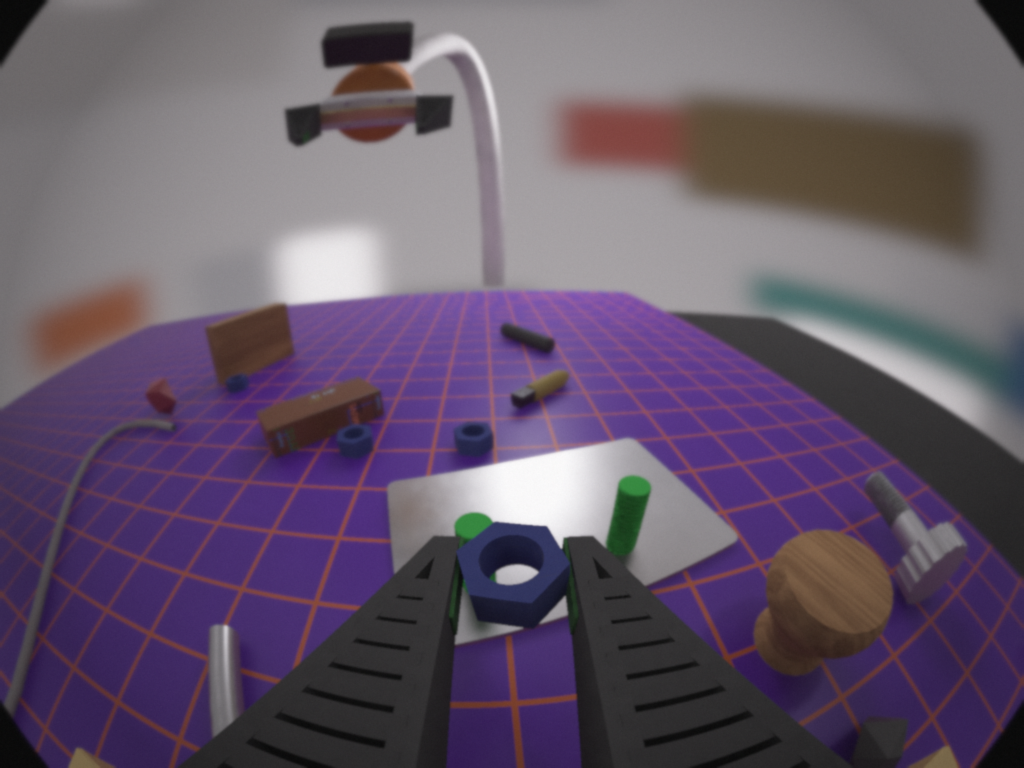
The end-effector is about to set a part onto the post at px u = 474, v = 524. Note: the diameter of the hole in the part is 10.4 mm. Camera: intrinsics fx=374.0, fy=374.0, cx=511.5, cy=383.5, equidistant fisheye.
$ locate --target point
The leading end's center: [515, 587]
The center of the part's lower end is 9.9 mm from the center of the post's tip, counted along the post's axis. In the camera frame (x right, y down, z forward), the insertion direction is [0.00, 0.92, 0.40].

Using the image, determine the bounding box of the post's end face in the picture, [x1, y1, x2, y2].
[454, 511, 493, 538]

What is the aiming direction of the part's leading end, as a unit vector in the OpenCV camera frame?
[0.09, 0.91, 0.41]

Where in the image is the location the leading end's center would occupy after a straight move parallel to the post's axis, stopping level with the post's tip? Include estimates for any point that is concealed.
[515, 615]

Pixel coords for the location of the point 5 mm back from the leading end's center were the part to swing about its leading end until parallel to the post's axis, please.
[515, 570]

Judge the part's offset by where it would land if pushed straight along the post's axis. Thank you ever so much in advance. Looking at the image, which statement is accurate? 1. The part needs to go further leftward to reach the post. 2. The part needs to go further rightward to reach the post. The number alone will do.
1

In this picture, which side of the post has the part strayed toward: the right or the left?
It has strayed toward the right.

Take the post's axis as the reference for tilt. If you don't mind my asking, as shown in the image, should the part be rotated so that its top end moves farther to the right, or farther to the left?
Its top end should move 5° farther to the right.

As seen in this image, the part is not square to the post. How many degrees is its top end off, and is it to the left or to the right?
5 degrees, to the left

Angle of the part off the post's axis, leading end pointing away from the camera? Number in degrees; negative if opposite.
1

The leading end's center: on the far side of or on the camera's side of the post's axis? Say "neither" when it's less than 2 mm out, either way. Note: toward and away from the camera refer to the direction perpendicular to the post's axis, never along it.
camera's side

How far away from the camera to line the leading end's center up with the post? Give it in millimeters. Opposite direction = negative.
26.6
